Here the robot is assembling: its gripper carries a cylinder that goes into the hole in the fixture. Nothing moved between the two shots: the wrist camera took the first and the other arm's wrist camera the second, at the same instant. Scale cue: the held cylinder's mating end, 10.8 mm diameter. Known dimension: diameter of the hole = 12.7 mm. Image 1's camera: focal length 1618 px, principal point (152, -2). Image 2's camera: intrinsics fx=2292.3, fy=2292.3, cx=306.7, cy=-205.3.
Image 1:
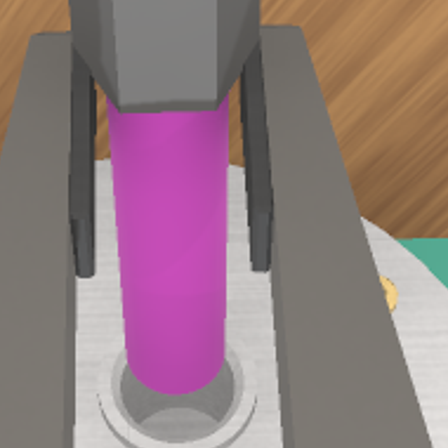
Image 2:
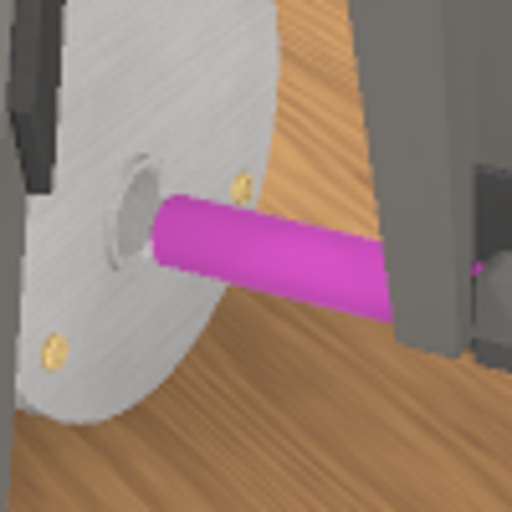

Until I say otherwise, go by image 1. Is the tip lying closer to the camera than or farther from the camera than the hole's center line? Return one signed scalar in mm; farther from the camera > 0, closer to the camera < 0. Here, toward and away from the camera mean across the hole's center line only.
1.3
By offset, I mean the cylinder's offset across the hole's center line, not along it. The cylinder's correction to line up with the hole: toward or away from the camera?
Toward
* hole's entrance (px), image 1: (177, 381)
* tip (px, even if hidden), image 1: (175, 351)
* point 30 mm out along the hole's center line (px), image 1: (172, 229)
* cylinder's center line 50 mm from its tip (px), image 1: (166, 59)
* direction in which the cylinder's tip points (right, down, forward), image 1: [0.03, 0.66, 0.75]
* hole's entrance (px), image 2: (143, 215)
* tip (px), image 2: (168, 228)
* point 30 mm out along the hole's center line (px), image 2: (322, 258)
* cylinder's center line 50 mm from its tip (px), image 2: (478, 304)
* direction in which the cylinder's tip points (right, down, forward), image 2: [-0.88, -0.12, 0.46]
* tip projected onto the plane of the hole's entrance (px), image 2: (144, 223)
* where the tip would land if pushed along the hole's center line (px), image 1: (176, 370)
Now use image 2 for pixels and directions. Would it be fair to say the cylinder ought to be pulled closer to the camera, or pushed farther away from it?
pulled
